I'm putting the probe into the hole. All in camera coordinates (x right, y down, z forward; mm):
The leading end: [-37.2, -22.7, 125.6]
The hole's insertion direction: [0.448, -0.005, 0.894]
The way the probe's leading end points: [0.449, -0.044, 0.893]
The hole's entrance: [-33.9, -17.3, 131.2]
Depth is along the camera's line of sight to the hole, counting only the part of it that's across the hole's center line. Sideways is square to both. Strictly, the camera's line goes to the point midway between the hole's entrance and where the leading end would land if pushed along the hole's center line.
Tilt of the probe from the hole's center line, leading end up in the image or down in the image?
up

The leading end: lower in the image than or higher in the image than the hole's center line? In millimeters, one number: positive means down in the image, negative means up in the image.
-5

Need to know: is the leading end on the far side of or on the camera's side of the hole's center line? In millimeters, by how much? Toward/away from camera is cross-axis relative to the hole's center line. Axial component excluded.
far side, 1 mm
